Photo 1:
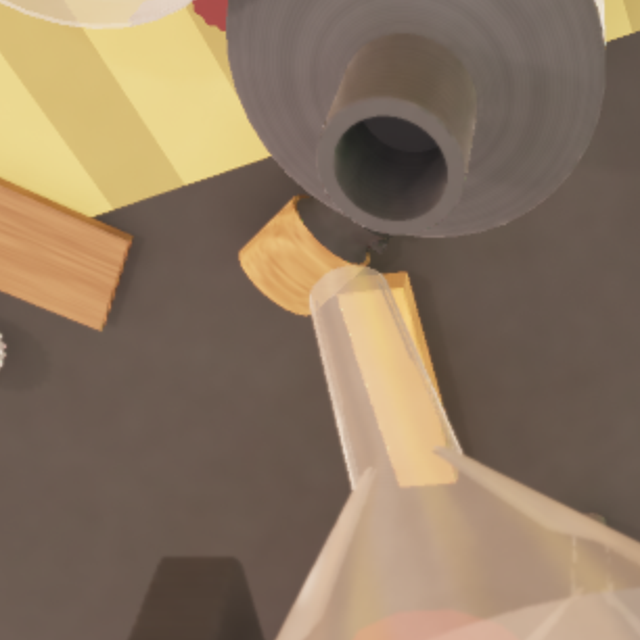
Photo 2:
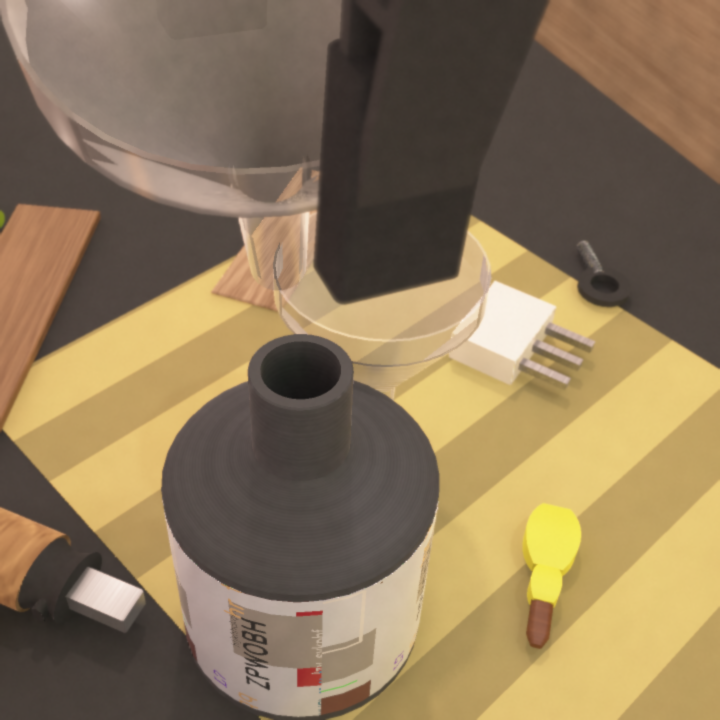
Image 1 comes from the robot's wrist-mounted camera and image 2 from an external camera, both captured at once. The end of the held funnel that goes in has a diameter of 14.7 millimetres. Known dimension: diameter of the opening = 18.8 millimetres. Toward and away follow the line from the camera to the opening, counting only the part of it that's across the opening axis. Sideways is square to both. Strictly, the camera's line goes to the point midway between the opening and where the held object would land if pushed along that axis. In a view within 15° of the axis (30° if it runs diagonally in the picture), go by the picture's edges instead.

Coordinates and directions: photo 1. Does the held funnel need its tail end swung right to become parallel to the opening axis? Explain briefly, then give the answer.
Tip at (349, 297)
50 mm back along its center line: (442, 574)
If it were straight, that would be at (276, 553)
The difference has a component of 167.7 px right
At about 8.8 px/mm, that's 167.7 / 8.8 = 19.1 mm
Its tail end leans asin(19.1 / 50) = 22° that way, so its tip points left
Final answer: No

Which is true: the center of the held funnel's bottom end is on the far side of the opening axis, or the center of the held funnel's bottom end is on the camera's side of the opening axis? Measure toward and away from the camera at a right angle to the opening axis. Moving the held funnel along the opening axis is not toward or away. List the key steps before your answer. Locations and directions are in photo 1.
Photo 1: tip at (349, 297), opening at (390, 170)
Photo 2: tip at (278, 265), opening at (300, 369)
Let g be the gap along the axis, d the offset away from photo 1's camera, and s the offset to the right in photo 1
s ≈ -0.8 mm
In photo 1 it looks 19.0 mm out along the axis: 0.49 g + 0.87 d = 19.0
In photo 2 it looks 21.9 mm out along the axis: 0.69 g - 0.01 d - 0.72 s = 21.9
Solving: g = 31.0 mm, d = 4.4 mm
Final answer: Far side

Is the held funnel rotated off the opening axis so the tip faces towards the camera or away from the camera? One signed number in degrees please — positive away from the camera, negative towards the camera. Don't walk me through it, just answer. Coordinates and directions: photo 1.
-1

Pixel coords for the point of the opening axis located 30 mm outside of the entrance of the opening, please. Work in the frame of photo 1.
(363, 270)

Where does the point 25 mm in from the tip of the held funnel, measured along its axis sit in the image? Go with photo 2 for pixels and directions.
(272, 202)

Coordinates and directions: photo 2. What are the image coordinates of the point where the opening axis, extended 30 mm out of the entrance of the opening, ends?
(300, 270)

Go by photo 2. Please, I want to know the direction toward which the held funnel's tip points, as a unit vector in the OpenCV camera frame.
[-0.04, 0.38, 0.93]

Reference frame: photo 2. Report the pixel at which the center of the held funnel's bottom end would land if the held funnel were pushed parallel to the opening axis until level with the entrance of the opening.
(281, 367)

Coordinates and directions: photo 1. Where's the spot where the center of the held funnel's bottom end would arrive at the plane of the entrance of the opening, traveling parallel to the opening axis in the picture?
(379, 192)
